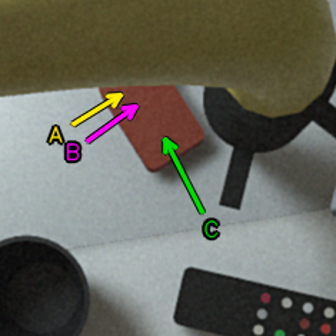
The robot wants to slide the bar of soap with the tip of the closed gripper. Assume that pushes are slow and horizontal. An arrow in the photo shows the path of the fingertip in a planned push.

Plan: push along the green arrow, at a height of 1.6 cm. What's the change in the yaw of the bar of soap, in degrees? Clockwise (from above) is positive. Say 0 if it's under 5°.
0
